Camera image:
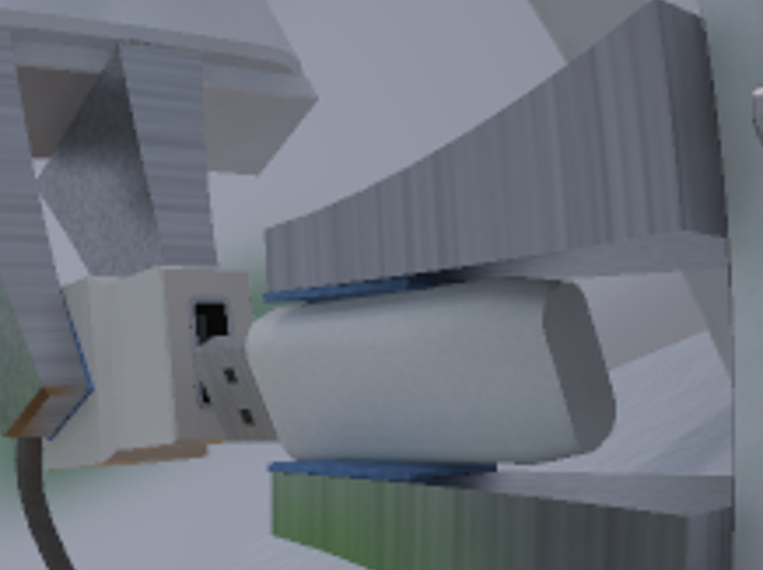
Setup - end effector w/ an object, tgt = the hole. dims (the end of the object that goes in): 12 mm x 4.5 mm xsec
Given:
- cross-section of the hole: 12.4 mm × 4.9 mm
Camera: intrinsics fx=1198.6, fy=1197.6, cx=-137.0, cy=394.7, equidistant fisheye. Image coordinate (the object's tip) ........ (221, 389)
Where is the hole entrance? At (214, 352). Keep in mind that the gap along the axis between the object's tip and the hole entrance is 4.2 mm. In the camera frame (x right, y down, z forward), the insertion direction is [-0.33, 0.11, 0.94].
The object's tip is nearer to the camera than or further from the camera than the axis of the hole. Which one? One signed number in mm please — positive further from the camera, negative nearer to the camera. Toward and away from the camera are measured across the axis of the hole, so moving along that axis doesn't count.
-3.3
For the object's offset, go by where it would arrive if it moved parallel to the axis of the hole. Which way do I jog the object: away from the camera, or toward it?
away
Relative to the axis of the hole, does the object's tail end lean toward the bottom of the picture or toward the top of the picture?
Down
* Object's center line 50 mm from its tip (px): (570, 367)
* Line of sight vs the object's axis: 39 deg
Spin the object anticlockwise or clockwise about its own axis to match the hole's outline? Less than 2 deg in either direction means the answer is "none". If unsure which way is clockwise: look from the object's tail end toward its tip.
Clockwise
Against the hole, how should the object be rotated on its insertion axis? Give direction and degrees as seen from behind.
Clockwise 26°
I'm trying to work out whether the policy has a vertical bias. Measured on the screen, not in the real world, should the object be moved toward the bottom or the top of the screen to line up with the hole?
Top
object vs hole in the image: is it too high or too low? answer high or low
low
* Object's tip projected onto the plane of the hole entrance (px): (200, 393)
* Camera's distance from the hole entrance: 14.9 cm
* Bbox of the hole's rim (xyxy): [193, 302, 234, 403]
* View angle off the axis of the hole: 37 deg
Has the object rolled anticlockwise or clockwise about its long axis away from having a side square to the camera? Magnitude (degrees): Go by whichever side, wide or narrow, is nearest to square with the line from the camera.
Anticlockwise, 24 deg
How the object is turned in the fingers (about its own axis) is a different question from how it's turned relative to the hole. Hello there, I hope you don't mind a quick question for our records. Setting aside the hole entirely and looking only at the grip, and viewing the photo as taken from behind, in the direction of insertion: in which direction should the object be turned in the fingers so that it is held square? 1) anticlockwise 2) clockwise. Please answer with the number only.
2
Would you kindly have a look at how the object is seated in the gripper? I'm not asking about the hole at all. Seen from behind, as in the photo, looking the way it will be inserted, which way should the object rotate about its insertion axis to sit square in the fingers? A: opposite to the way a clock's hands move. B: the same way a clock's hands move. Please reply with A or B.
B
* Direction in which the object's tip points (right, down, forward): [-0.38, 0.03, 0.93]
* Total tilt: 5 deg
